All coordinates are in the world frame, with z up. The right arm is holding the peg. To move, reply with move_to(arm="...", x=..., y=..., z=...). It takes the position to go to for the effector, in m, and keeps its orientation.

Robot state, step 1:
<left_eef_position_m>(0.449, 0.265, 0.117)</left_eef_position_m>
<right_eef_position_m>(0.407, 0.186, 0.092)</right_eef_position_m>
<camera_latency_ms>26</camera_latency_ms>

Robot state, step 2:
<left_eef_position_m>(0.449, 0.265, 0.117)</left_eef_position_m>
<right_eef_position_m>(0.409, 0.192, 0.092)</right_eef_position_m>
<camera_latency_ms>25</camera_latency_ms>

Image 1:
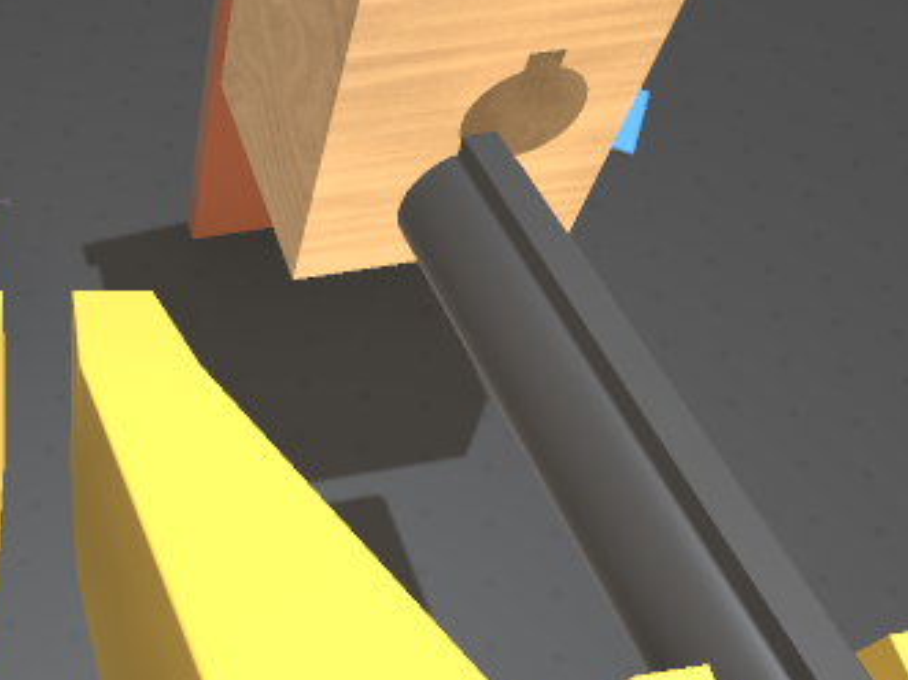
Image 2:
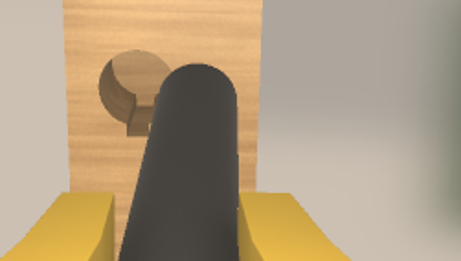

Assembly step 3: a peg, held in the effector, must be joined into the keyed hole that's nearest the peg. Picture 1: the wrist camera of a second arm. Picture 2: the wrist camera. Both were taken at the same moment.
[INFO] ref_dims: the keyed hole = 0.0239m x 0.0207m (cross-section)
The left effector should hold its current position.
move_to(arm="left", x=0.449, y=0.265, z=0.117)
